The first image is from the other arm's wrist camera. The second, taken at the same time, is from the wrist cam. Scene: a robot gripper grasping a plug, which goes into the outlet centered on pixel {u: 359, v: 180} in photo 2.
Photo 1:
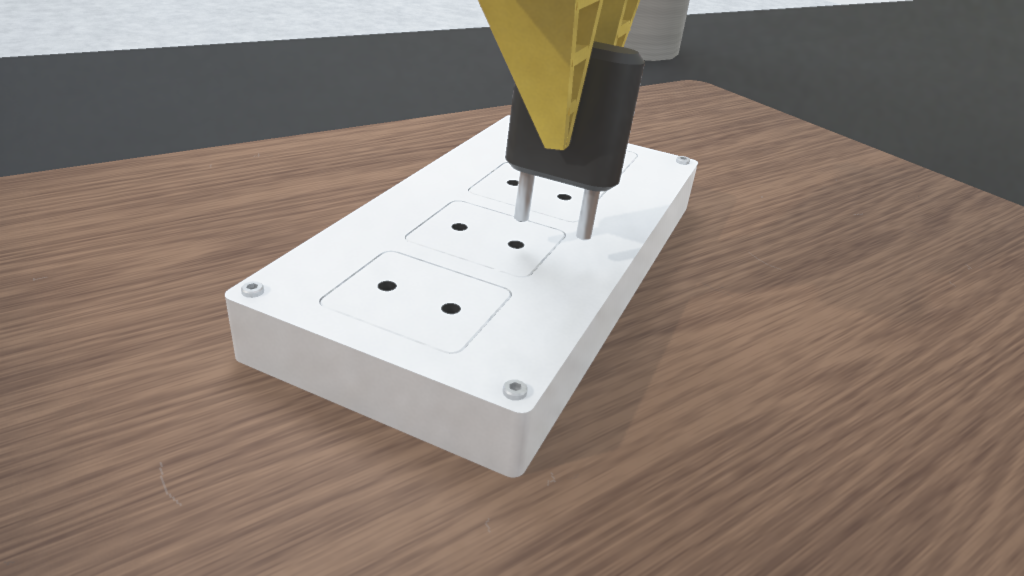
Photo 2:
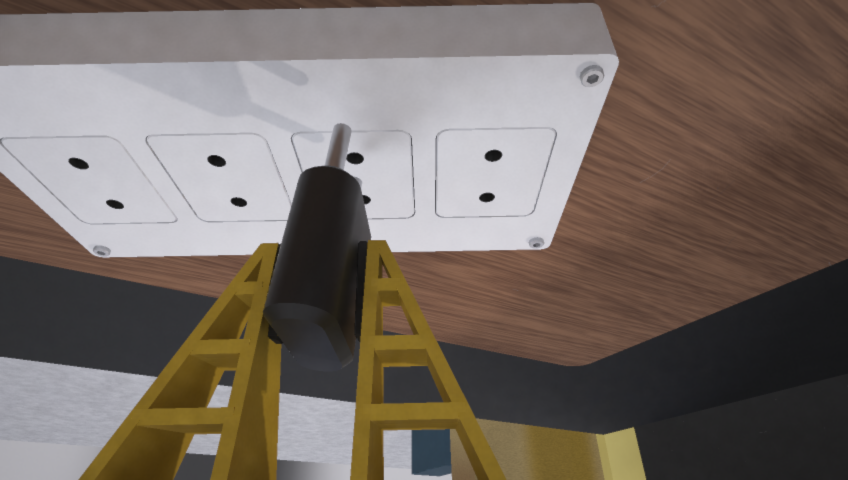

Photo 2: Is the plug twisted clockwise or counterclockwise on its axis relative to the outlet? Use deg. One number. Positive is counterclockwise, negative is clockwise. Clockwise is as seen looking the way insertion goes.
1

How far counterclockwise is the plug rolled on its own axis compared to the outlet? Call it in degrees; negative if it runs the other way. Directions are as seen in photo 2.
1

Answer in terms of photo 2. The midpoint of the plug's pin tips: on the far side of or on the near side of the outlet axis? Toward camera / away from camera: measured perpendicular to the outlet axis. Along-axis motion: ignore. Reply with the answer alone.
Near side

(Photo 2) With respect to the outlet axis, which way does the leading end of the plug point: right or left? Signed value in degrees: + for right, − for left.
5

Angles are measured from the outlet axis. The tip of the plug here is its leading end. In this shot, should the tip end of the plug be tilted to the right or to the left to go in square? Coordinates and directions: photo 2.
It should be tilted to the left.

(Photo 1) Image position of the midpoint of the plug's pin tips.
[551, 228]

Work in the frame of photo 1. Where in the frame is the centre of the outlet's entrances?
[487, 235]

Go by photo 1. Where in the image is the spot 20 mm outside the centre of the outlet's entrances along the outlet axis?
[492, 173]

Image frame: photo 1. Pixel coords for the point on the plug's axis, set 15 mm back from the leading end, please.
[560, 178]

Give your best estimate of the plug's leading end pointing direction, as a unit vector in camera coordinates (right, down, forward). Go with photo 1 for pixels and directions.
[-0.13, 0.87, 0.48]

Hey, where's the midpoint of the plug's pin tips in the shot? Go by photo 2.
[349, 156]

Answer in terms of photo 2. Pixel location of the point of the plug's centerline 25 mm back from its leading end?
[332, 238]

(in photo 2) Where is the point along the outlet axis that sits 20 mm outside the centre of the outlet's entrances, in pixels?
[354, 236]

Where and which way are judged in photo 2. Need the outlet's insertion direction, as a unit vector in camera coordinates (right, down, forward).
[-0.01, -0.84, 0.54]

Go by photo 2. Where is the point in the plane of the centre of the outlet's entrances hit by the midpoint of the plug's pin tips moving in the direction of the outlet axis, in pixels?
[351, 131]

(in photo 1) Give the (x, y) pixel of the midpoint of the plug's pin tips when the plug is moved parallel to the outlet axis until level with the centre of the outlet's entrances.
[548, 255]
